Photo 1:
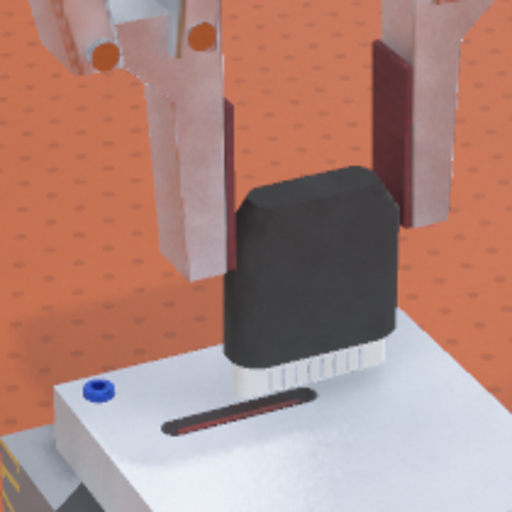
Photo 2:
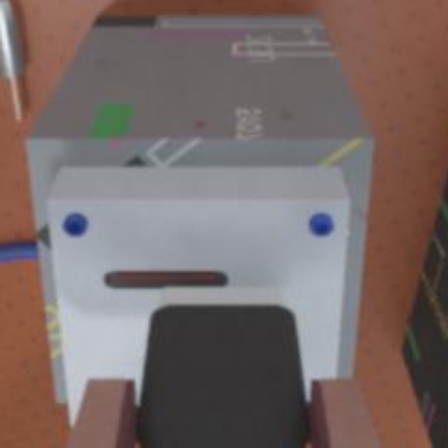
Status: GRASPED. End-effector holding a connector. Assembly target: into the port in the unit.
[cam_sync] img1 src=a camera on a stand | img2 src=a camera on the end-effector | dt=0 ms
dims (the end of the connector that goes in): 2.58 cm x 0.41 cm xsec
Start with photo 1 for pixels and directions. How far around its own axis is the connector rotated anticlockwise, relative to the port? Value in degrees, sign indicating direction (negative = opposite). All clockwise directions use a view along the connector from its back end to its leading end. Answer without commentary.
0
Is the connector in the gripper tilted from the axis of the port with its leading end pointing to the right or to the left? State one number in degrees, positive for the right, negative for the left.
-1
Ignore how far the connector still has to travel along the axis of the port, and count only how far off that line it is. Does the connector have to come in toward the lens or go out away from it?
in
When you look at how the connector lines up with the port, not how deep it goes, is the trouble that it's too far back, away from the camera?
Yes
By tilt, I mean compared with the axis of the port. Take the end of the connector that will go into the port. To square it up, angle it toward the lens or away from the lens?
Toward the lens
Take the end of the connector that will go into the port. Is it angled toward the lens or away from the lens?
Away from the lens
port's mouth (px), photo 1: (239, 411)
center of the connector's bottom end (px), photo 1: (309, 375)
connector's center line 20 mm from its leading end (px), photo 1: (311, 264)
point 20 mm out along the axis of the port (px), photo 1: (237, 297)
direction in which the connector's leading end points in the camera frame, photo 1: [0.00, 0.92, 0.39]
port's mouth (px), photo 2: (165, 280)
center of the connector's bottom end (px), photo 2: (222, 294)
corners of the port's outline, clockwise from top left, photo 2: (103, 271), (227, 271), (227, 288), (104, 288)
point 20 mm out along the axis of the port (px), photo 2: (155, 365)
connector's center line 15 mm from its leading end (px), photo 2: (222, 362)
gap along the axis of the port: 3.4 mm
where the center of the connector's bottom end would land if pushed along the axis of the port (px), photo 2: (222, 281)
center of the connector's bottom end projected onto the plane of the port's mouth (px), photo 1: (309, 394)
